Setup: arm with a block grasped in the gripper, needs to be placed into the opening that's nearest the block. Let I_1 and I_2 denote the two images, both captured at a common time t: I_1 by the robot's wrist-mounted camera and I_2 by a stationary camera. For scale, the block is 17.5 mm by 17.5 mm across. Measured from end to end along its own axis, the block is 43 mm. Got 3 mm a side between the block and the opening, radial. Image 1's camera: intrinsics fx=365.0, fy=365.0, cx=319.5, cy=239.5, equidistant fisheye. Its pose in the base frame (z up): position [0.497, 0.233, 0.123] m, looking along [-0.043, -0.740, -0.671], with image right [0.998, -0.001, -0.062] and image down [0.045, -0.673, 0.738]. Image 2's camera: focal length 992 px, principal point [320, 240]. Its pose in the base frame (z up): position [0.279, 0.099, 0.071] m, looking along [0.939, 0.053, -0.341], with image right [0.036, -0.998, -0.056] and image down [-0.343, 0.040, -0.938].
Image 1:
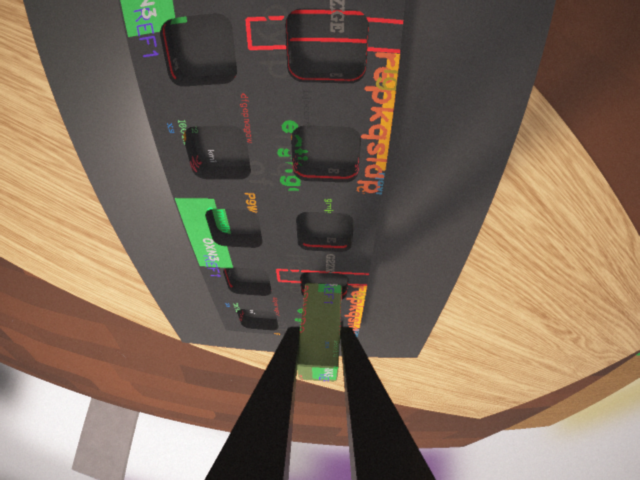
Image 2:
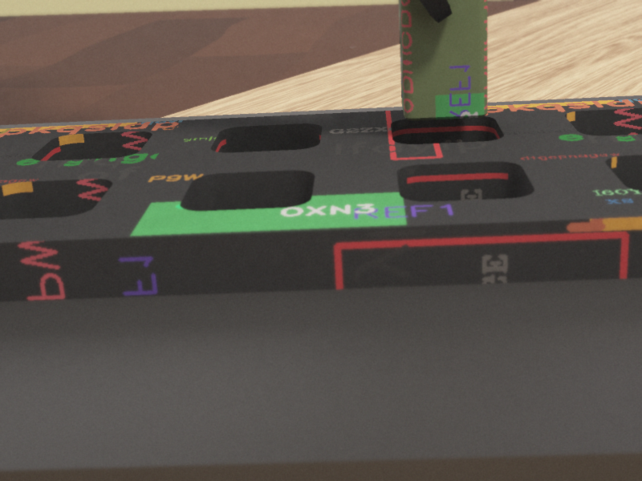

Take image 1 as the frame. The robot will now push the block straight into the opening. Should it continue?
Yes. It's lined up and straight, so push it straight in.
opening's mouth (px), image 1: [324, 286]
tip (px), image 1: [323, 293]
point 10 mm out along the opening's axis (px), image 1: [322, 303]
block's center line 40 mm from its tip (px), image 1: [318, 368]
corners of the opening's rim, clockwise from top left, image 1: [299, 271], [349, 273], [346, 300], [301, 298]
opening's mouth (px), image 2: [445, 129]
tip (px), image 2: [443, 110]
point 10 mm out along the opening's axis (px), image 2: [444, 84]
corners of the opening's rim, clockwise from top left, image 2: [389, 119], [492, 114], [507, 140], [393, 145]
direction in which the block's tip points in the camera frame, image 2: [0.06, 0.94, 0.34]
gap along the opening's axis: 4.2 mm
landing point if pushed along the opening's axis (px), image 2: [443, 129]
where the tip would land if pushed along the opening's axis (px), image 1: [323, 286]
